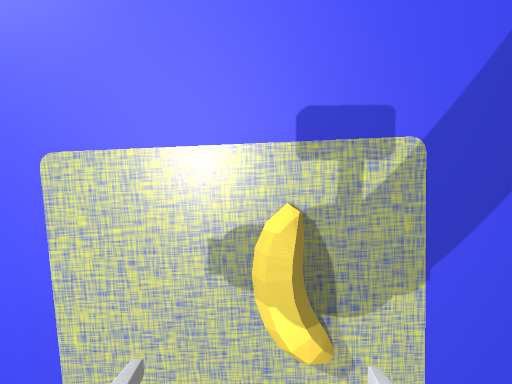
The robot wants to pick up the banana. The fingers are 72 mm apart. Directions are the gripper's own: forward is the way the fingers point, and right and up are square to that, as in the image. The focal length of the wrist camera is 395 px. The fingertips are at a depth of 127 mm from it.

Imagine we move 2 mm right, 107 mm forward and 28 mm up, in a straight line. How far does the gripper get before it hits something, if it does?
All the way

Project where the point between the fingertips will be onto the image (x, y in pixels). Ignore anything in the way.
[262, 221]

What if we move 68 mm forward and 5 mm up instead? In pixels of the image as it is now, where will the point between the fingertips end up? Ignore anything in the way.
[257, 283]
